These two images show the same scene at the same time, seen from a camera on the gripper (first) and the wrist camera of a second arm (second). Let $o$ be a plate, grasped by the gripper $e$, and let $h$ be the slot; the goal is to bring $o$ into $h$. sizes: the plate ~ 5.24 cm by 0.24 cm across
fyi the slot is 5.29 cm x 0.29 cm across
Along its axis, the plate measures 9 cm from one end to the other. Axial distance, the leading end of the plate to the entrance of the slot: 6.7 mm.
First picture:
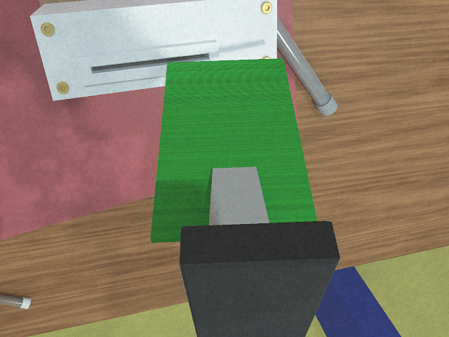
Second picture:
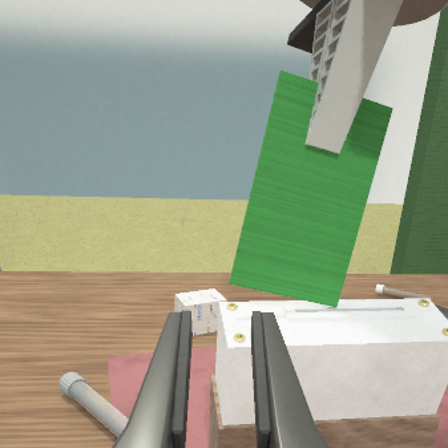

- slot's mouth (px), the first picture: (152, 63)
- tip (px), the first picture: (225, 62)
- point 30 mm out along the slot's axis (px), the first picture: (160, 81)
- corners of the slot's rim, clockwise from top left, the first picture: (90, 67), (209, 53), (209, 59), (92, 74)
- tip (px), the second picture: (284, 295)
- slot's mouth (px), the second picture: (350, 309)
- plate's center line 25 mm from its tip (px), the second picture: (298, 241)
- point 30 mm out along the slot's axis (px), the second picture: (364, 250)
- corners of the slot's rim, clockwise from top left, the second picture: (294, 308), (402, 306), (405, 309), (296, 311)
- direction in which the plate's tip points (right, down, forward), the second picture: [-0.23, 0.96, 0.17]
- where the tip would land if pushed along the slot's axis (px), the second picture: (282, 308)
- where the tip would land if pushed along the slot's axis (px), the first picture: (221, 58)
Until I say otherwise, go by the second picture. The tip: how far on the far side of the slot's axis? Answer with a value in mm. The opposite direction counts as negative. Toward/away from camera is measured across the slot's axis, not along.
-9.8
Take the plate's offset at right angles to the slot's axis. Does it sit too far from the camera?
No.
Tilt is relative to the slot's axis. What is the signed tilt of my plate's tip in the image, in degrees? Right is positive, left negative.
-4.8°
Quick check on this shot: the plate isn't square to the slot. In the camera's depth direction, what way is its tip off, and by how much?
Toward the camera, 25.5°
